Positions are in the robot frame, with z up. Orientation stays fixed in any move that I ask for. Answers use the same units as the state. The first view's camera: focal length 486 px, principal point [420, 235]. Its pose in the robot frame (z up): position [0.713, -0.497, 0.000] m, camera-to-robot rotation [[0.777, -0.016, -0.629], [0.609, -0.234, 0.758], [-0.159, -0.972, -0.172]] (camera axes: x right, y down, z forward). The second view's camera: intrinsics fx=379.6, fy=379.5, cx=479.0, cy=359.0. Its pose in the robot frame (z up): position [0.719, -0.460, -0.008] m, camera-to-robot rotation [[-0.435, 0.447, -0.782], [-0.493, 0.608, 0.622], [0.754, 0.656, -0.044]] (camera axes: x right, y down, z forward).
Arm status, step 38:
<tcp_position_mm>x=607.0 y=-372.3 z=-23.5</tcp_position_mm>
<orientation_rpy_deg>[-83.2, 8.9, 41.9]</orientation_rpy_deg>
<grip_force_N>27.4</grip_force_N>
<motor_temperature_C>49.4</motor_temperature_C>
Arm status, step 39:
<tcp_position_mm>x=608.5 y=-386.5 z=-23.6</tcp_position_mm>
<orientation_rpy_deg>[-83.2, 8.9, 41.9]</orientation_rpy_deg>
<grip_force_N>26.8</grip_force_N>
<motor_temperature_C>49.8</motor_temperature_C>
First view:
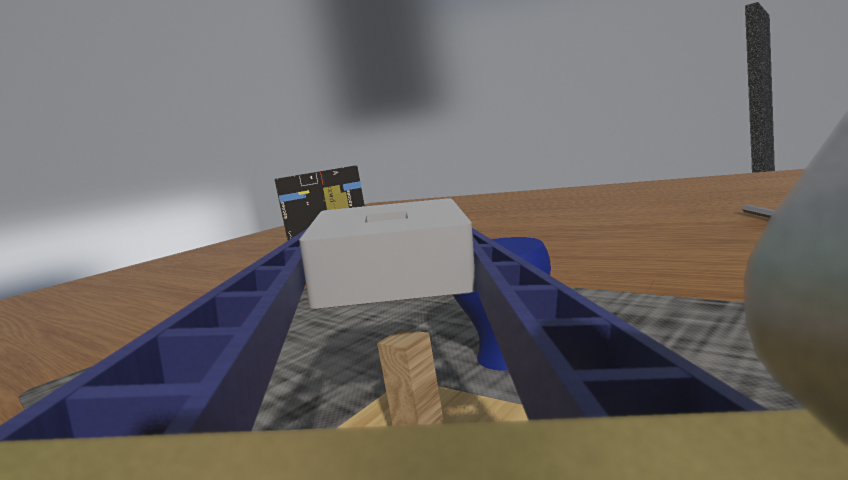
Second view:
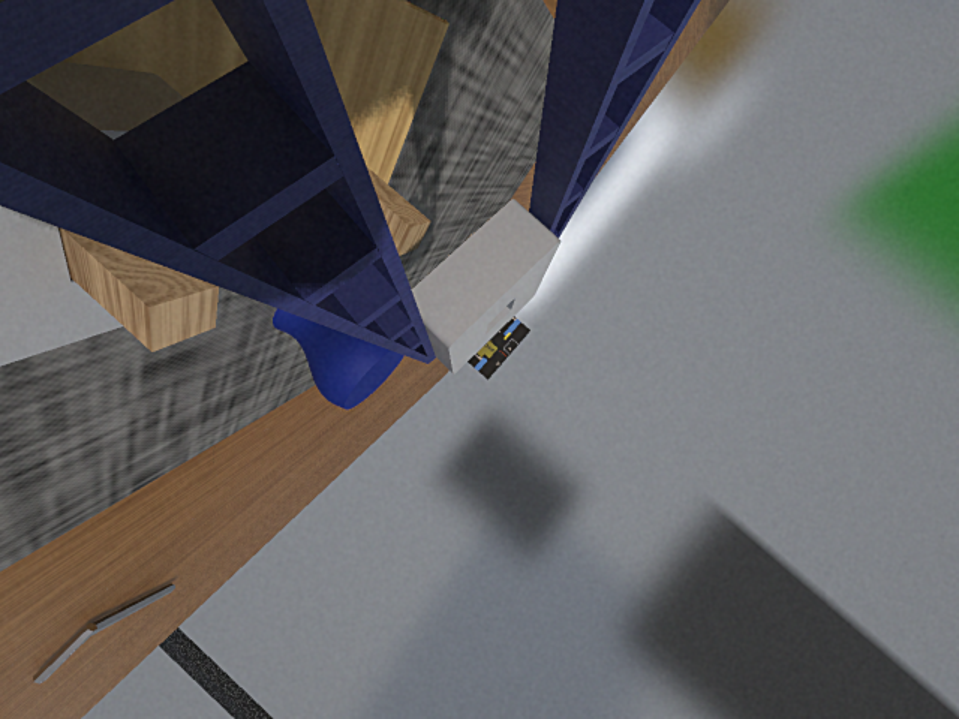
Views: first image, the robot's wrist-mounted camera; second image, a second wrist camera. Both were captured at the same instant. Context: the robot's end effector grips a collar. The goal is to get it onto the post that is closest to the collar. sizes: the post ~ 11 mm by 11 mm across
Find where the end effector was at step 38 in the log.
x=607.0 y=-372.3 z=-23.5
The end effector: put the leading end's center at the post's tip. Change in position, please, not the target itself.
x=-0.2 y=0.0 z=-19.2
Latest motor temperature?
49.8 C
